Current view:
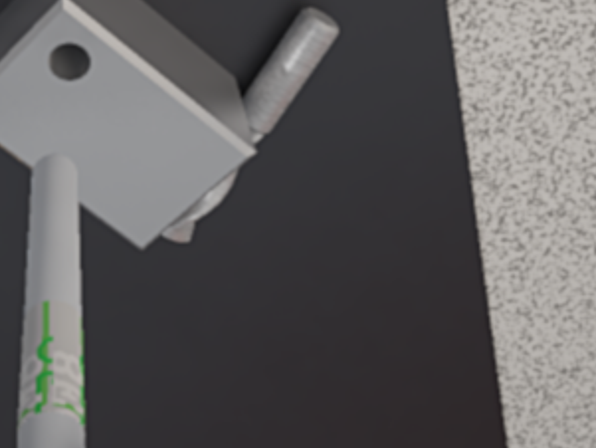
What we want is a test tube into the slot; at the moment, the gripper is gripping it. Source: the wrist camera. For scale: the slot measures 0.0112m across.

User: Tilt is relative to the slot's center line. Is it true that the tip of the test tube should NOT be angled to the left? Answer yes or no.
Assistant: yes

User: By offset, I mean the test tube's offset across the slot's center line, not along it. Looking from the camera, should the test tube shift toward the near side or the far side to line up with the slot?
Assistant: Near side

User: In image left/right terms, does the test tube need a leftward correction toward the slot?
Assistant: No
